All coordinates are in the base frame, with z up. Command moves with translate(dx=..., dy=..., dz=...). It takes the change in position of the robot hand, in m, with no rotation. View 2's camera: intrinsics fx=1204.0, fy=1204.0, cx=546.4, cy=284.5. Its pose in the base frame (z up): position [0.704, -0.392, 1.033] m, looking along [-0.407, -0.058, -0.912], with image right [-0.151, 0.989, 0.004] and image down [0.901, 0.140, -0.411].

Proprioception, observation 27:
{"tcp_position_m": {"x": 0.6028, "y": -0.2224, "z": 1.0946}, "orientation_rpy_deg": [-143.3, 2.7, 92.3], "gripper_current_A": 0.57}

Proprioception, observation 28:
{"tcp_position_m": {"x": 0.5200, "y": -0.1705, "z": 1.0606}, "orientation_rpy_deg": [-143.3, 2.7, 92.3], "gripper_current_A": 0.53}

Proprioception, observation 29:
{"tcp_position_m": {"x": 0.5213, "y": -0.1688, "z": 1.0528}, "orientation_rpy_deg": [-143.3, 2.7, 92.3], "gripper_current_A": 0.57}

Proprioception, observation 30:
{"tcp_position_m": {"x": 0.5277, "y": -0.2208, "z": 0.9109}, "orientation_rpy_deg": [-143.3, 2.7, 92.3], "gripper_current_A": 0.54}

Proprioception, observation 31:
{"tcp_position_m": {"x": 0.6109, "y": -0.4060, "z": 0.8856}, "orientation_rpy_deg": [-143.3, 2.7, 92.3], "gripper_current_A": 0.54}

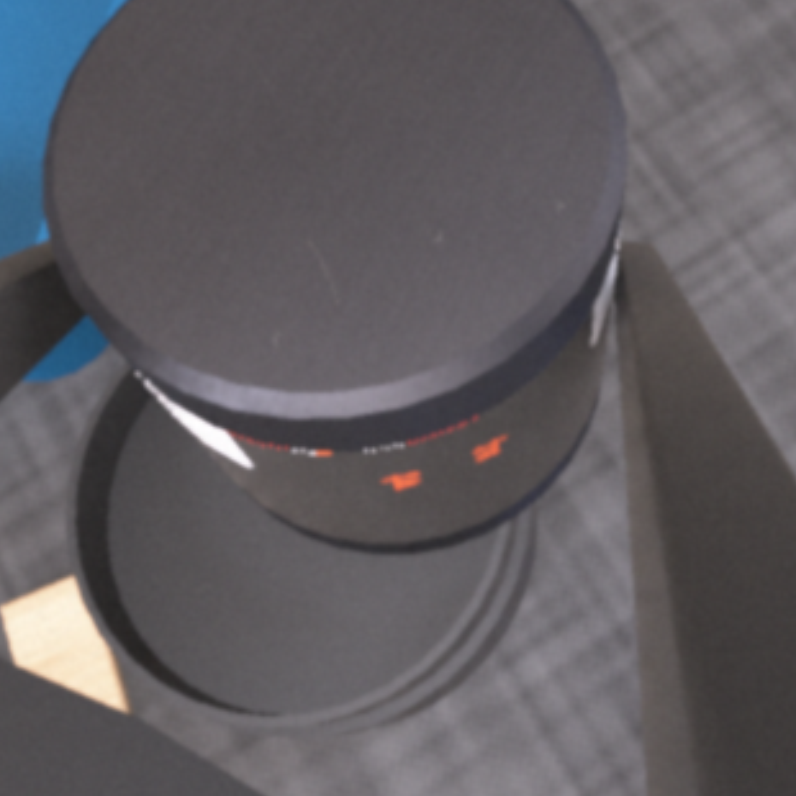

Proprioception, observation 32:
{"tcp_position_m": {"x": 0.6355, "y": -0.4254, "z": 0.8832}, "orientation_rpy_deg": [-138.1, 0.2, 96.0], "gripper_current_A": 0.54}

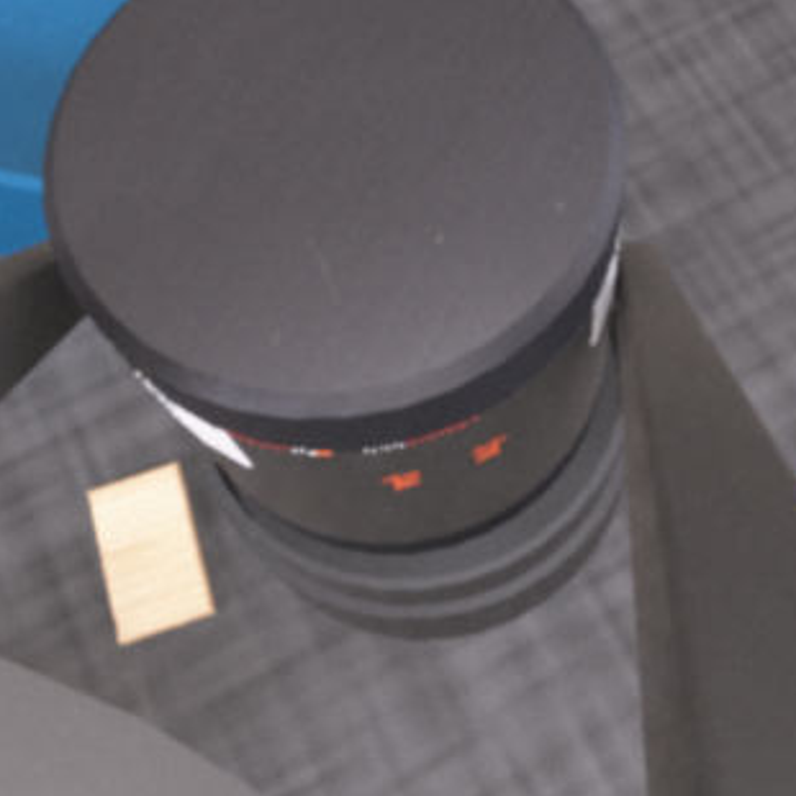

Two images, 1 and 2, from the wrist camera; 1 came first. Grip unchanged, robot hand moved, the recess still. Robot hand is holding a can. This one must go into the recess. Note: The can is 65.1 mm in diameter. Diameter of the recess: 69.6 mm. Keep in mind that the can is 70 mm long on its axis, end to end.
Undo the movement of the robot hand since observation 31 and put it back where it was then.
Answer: translate(dx=-0.0246, dy=0.0194, dz=0.0024)
